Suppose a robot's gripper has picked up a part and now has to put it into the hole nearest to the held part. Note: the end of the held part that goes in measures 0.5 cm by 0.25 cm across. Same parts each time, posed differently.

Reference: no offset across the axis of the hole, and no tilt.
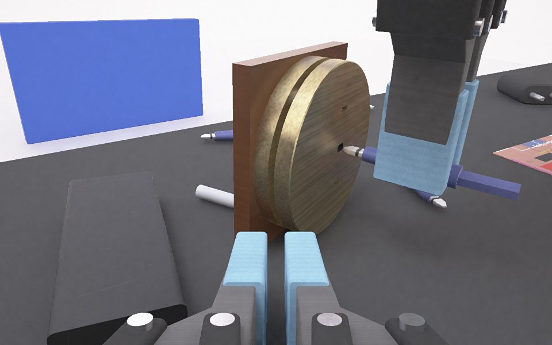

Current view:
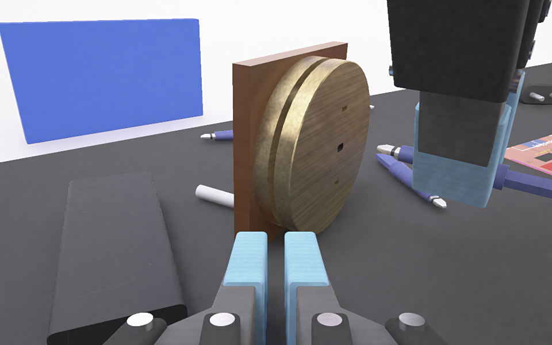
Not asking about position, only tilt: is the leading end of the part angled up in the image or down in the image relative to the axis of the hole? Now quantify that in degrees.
0°
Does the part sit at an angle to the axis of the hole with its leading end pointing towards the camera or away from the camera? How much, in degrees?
0°
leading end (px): [377, 147]
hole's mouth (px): [340, 147]
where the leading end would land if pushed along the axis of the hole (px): [341, 138]
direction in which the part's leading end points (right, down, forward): [-0.84, -0.26, 0.48]
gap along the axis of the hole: 15.7 mm

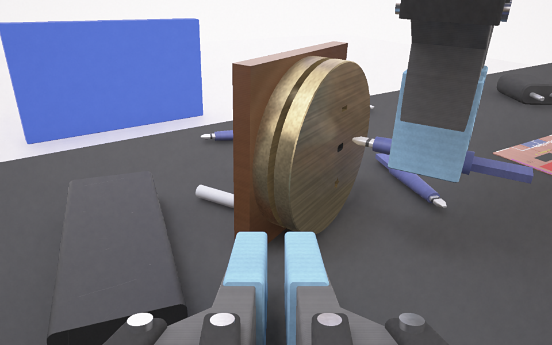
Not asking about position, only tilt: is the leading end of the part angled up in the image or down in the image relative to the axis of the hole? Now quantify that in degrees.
down, 2°
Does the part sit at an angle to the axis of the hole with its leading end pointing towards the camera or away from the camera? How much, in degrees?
towards, 5°
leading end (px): [353, 139]
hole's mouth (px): [340, 147]
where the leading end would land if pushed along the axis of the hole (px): [343, 137]
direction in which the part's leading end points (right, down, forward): [-0.88, -0.23, 0.41]
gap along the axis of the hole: 4.3 mm

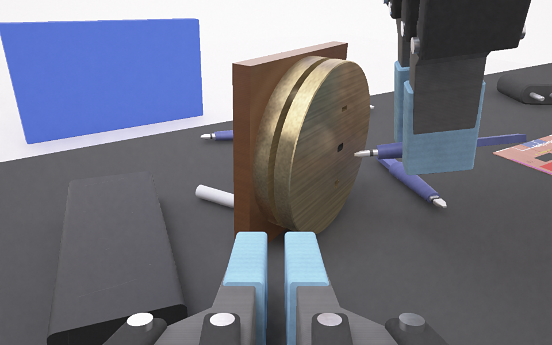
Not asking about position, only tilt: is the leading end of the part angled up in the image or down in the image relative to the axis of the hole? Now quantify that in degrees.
down, 20°
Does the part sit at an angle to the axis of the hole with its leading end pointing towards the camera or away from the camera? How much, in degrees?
towards, 22°
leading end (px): [354, 154]
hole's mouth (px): [340, 147]
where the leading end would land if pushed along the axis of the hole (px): [340, 151]
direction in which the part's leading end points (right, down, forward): [-0.99, 0.10, 0.14]
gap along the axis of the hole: 6.2 mm

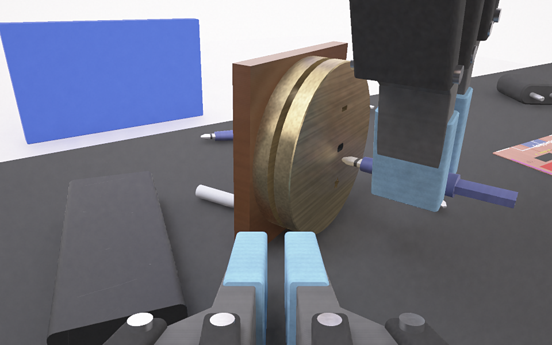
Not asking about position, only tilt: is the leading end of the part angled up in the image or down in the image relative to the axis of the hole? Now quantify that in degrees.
down, 1°
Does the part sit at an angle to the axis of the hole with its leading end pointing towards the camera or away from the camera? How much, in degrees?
away, 2°
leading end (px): [342, 159]
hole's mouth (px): [340, 147]
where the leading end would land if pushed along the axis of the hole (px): [339, 158]
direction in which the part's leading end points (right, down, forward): [-0.83, -0.23, 0.51]
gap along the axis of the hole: 1.7 mm

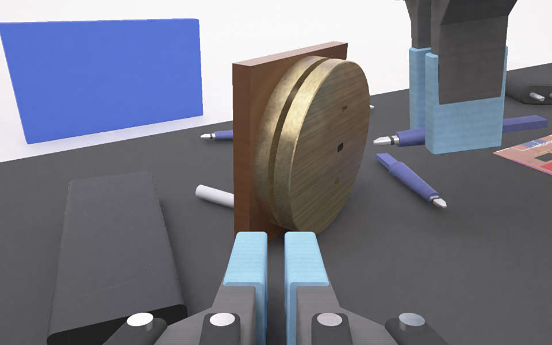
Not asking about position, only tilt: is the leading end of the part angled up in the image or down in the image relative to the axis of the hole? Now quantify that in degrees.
down, 21°
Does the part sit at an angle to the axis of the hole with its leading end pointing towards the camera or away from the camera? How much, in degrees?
towards, 28°
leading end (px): [374, 142]
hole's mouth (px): [340, 147]
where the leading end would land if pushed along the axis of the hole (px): [341, 135]
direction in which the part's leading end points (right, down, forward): [-0.99, 0.13, 0.06]
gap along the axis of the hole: 13.7 mm

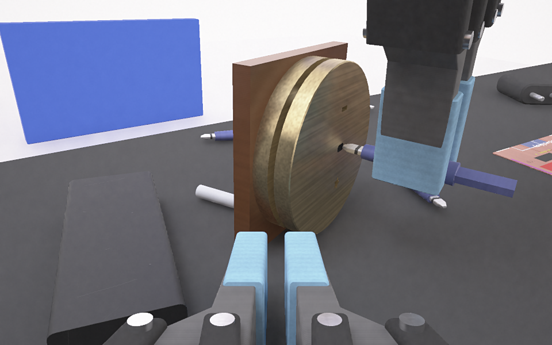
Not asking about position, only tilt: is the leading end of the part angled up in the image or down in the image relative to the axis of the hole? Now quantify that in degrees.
0°
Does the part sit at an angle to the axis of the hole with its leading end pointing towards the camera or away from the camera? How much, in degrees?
0°
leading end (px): [343, 146]
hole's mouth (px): [340, 147]
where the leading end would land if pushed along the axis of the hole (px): [342, 146]
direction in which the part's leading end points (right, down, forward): [-0.84, -0.26, 0.48]
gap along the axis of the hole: 0.4 mm

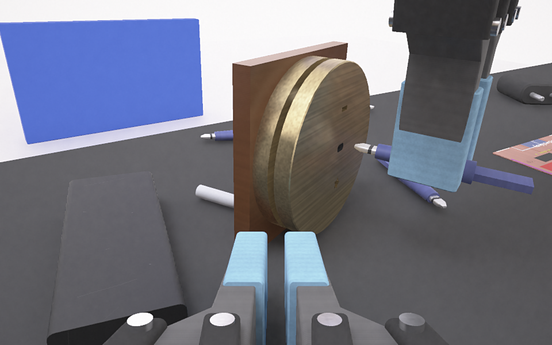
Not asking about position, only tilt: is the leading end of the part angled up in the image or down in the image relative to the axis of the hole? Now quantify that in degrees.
down, 1°
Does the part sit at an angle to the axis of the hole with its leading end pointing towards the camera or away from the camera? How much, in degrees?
towards, 8°
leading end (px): [354, 145]
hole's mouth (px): [340, 147]
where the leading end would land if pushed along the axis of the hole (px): [342, 142]
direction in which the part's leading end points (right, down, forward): [-0.90, -0.24, 0.36]
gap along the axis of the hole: 5.8 mm
